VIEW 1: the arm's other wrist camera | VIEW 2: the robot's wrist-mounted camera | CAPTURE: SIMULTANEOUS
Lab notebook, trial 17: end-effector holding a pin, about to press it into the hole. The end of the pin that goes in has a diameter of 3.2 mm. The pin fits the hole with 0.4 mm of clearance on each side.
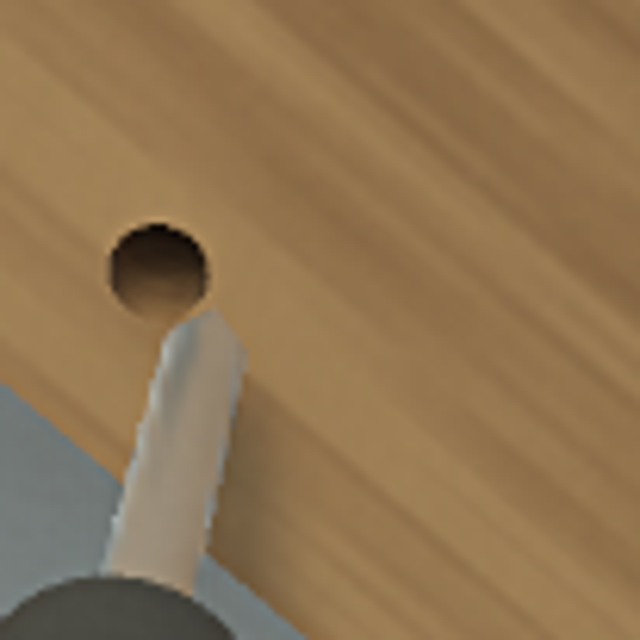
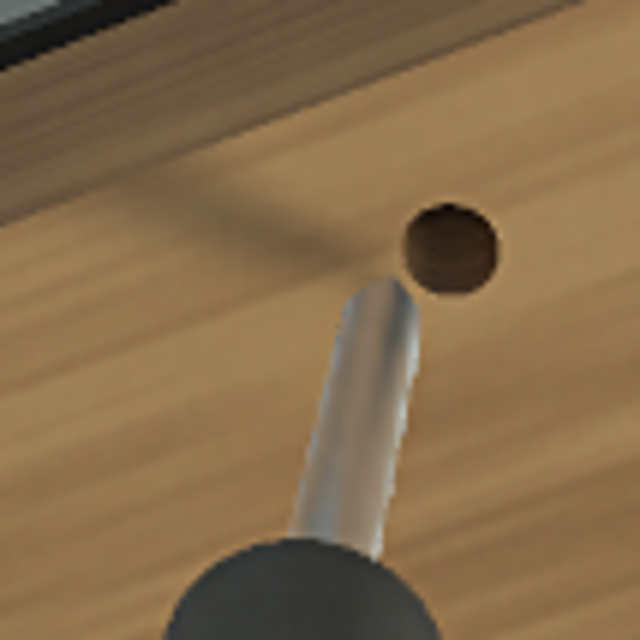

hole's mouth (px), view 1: [158, 272]
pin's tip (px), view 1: [214, 314]
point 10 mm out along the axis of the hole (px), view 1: [132, 365]
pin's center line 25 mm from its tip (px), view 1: [150, 574]
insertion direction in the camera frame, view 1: [0.13, -0.23, 0.96]
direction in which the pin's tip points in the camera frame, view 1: [0.13, -0.23, 0.96]
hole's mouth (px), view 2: [450, 250]
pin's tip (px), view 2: [391, 279]
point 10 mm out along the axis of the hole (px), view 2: [432, 343]
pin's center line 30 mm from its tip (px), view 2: [321, 595]
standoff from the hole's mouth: 0 mm
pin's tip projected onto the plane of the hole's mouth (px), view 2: [392, 278]
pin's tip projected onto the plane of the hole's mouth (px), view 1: [214, 312]

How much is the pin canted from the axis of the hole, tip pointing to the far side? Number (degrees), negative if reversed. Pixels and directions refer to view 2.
0

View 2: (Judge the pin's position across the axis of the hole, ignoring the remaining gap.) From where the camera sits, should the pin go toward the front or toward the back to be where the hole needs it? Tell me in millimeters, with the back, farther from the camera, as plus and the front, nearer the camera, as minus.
-2 mm

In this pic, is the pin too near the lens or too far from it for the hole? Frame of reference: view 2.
Too far

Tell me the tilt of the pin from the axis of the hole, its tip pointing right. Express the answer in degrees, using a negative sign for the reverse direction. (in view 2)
0

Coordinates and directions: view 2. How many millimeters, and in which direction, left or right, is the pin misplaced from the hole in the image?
2 mm, left

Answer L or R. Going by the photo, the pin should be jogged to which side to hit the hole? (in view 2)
R
